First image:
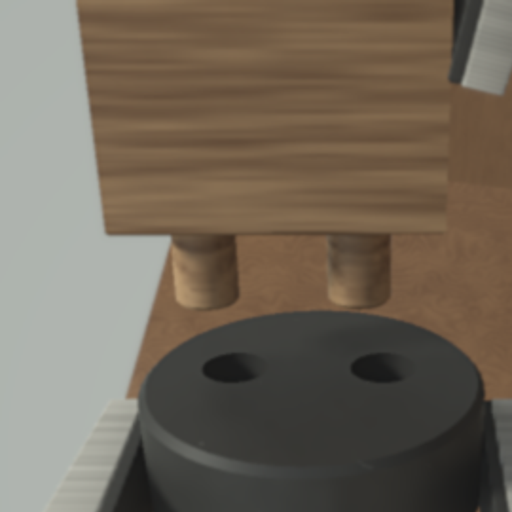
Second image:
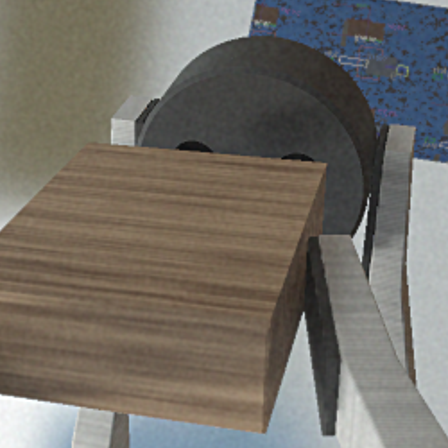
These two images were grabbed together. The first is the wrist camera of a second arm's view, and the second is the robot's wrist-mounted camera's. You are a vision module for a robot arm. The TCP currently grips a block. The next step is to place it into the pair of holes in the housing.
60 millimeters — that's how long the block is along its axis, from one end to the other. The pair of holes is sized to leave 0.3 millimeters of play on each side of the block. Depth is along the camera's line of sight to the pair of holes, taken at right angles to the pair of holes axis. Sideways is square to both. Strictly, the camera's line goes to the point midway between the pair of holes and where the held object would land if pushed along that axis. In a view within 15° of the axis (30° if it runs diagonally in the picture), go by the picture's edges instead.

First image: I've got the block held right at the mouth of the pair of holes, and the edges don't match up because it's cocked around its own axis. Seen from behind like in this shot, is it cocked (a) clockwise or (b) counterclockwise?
b
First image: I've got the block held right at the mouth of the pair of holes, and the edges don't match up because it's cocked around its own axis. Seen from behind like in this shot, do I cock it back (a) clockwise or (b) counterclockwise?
a
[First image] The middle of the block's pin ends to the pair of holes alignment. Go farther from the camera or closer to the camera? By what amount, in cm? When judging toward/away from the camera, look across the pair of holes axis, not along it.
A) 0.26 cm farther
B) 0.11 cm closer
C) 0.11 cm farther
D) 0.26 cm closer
D
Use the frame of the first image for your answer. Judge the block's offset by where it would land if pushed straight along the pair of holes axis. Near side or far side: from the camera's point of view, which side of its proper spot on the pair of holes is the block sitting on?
Far side
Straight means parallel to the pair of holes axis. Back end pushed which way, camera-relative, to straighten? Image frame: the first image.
Toward the camera.
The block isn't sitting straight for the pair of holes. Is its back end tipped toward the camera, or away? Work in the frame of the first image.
Away
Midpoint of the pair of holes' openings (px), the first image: [309, 367]
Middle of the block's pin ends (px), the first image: [284, 301]
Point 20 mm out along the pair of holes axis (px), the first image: [302, 213]
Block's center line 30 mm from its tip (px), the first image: [272, 41]
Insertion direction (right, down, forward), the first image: [0.00, 0.85, 0.53]
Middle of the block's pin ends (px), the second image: [219, 174]
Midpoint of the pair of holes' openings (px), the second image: [245, 168]
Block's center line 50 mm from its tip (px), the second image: [131, 318]
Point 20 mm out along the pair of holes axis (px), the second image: [219, 221]
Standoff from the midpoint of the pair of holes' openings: 0.80 cm
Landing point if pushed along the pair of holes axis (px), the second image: [229, 154]
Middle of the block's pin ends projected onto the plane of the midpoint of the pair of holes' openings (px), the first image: [287, 359]
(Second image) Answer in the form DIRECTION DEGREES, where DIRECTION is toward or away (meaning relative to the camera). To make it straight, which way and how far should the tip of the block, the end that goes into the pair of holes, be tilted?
toward 4
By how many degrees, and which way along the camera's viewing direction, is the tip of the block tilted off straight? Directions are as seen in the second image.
4° away from the camera
